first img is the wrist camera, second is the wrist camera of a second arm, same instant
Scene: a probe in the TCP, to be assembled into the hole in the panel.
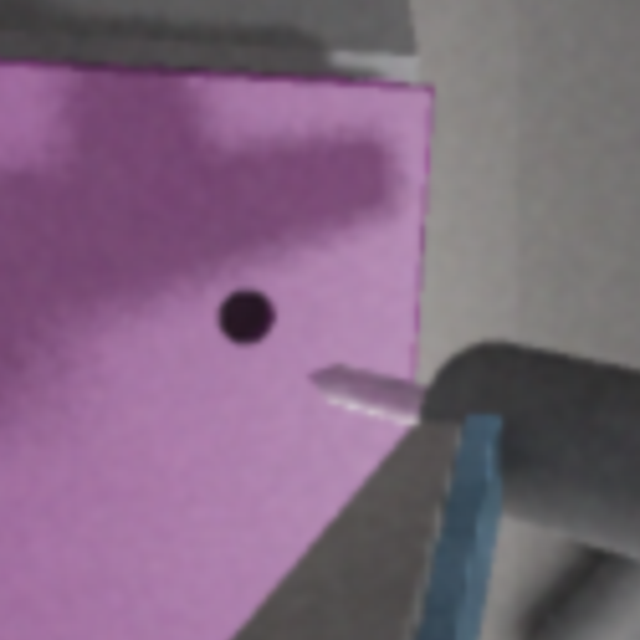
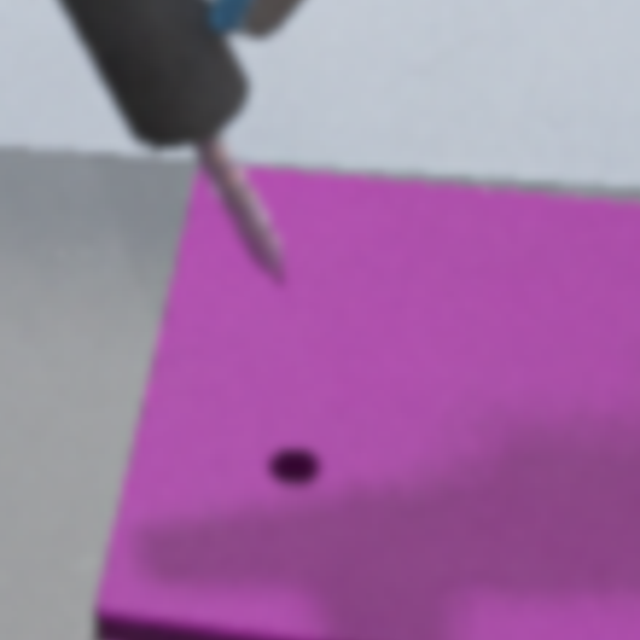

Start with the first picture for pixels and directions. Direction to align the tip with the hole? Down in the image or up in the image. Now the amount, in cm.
0.12 cm up
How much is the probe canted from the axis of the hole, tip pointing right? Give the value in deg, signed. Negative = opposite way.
-20.4
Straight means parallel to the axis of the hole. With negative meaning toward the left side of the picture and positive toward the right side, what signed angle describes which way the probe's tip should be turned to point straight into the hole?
+20.4°
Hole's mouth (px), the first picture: [246, 317]
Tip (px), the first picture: [310, 376]
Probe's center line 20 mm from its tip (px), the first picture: [485, 422]
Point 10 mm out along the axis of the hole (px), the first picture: [264, 336]
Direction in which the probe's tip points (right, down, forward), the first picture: [-0.63, -0.02, 0.78]
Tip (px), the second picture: [283, 285]
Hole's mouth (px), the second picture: [294, 466]
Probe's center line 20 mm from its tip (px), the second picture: [189, 106]
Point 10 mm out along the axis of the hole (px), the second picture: [299, 383]
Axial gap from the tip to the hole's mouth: 1.99 cm
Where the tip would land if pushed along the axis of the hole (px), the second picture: [274, 453]
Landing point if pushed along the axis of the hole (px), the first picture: [269, 333]
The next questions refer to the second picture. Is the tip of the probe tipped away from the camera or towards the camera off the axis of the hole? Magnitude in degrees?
0.9° towards
